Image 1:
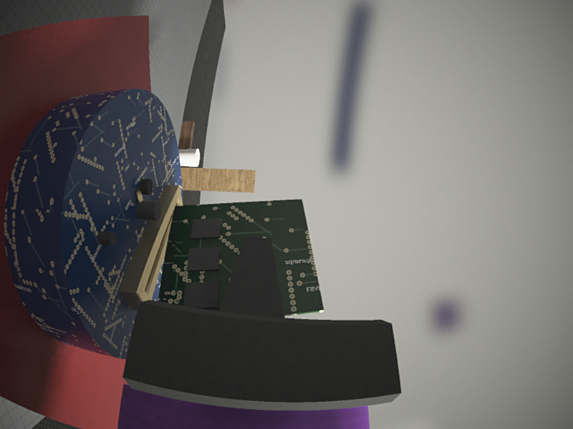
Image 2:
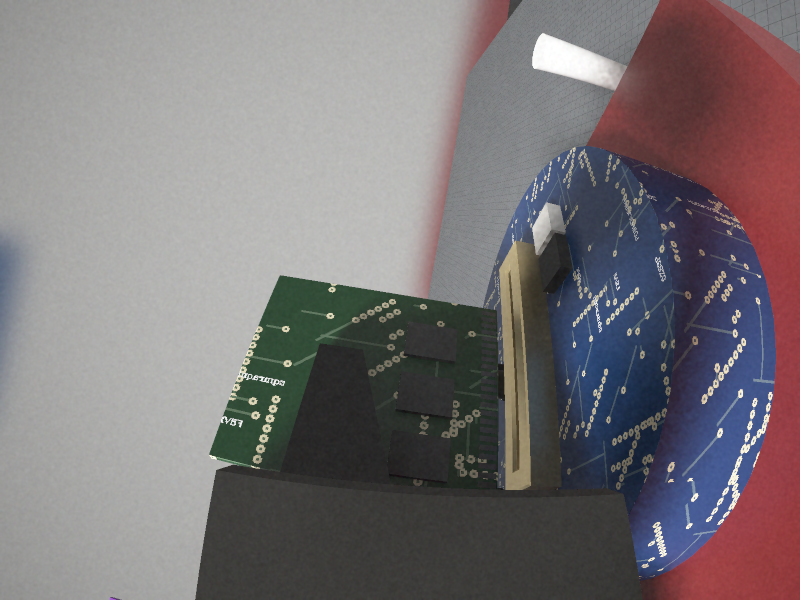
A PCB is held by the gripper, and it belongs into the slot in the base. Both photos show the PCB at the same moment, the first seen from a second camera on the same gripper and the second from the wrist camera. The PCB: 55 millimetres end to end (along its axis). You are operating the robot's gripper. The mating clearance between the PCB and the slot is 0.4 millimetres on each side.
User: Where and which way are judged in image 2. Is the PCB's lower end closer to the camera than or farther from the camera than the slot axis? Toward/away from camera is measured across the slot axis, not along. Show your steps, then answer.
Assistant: Image 2: leading end at (497, 397), slot at (512, 358)
Image 1: leading end at (165, 255), slot at (164, 239)
Let g be the gap along the axis, d the offset away from image 2's camera, and s the offset downward in image 2
s ≈ 8.9 mm
In image 2 it looks 2.0 mm out along the axis: 0.94 g + 0.35 d - 0.02 s = 2.0
In image 1 it looks 6.0 mm across the axis (down is positive): -0.94 d + 0.35 s = 6.0
Solving: g = 3.5 mm, d = -3.1 mm
Final answer: closer
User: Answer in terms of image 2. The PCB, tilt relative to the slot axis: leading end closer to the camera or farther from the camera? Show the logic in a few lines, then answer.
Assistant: Leading end at (497, 397)
50 mm back along its center line: (269, 359)
If it were straight, that would be at (263, 363)
The difference has a component of 4.1 px farther from the camera
At about 0.84 px/mm, that's 4.1 / 0.84 = 4.9 mm
Its back end leans asin(4.9 / 50) = 6° that way, so its leading end points closer to the camera
Final answer: closer
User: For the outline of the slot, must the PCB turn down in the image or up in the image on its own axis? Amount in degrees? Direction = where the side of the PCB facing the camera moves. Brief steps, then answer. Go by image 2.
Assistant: Across its leading end, its midline runs from (496, 504) to (496, 314)
Matched to the slot, that would run from (490, 508) to (500, 304)
So it's rolled about 9° up in the image
Final answer: down, 9°
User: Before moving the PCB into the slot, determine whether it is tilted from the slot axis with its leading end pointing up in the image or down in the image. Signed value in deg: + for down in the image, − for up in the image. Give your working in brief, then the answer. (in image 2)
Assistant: Leading end at (497, 397)
50 mm back along its center line: (269, 359)
If it were straight, that would be at (263, 363)
The difference has a component of 3.7 px up in the image
At about 4.7 px/mm, that's 3.7 / 4.7 = 0.8 mm
Its back end leans asin(0.8 / 50) = 1° that way, so its leading end points down in the image
Final answer: 1
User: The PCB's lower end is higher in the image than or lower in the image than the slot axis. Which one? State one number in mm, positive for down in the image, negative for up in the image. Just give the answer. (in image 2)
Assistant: 8.9
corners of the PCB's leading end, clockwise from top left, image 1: (174, 206), (175, 209), (157, 317), (155, 316)
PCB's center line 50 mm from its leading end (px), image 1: (297, 249)
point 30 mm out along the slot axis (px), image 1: (236, 244)
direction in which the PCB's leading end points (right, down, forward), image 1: [-0.99, 0.05, -0.12]
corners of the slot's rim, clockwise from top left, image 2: (508, 267), (518, 466), (513, 469), (505, 272)
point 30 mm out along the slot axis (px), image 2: (380, 339)
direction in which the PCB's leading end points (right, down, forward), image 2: [0.99, 0.16, -0.01]
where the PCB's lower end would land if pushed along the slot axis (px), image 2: (512, 398)
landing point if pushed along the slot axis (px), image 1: (157, 255)
